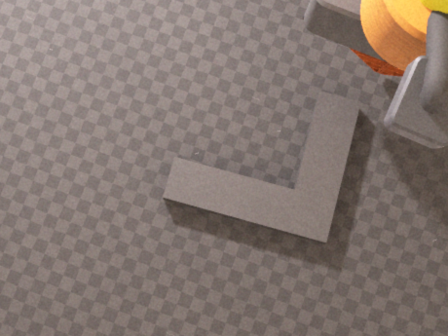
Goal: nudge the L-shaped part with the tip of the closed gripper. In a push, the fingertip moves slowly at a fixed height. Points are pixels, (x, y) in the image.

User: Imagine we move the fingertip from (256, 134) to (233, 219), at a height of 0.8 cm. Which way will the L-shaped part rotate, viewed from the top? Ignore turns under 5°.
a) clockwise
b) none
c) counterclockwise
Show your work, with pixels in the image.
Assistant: In the image, it goes mostly down.
The center of mass is at (279, 179).
The push's line passes left of the center of mass.
Pushing down, left of the center of mass, turns it counterclockwise.
Answer: c
